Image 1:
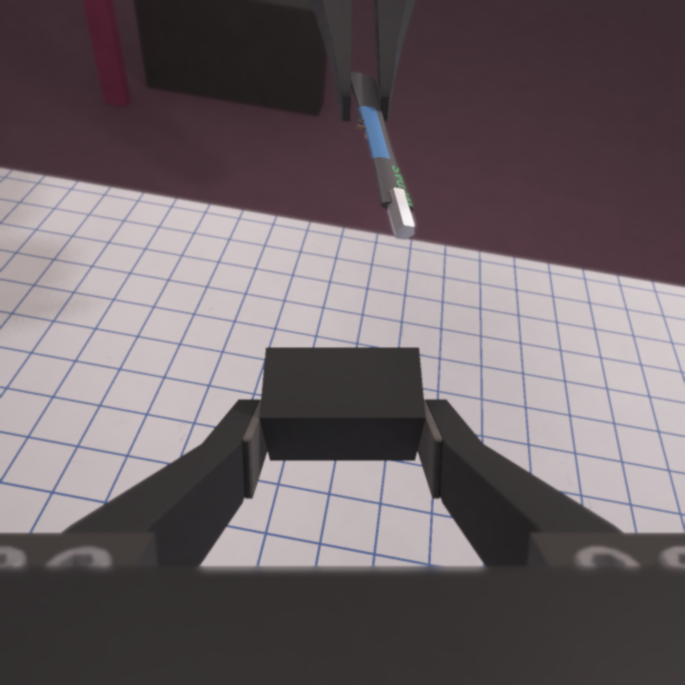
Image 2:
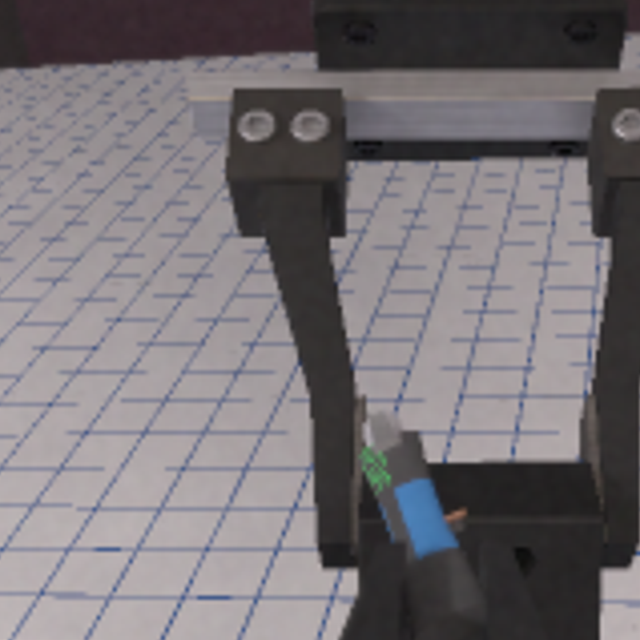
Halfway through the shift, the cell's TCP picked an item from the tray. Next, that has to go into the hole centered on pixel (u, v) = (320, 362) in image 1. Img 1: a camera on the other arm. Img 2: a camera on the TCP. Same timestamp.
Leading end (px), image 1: (404, 232)
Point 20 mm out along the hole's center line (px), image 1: (322, 288)
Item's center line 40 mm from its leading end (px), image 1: (366, 95)
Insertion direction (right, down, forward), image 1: [0.00, 0.81, -0.58]
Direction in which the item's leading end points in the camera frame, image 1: [0.16, 0.85, -0.50]
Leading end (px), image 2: (381, 426)
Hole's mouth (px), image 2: (517, 562)
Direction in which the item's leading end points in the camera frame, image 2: [-0.17, -0.20, 0.96]
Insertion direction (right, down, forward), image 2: [-0.01, -0.29, 0.96]
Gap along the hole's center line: 0.0127 m
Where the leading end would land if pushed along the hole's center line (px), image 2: (385, 381)
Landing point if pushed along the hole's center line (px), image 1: (409, 284)

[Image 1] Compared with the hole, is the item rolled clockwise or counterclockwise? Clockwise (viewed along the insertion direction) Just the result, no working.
Counterclockwise

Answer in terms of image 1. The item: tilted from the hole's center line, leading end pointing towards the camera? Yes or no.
No

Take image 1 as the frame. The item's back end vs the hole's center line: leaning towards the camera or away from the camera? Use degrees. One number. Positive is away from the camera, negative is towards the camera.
-5

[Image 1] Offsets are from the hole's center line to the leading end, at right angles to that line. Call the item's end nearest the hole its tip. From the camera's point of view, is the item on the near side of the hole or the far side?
The near side.

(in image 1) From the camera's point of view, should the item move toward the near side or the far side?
Toward the far side.

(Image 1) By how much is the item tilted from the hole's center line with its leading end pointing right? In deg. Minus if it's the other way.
9

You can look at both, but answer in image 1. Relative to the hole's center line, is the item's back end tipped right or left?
Left

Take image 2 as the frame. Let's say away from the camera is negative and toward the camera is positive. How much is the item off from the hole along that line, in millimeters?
+24.7 mm
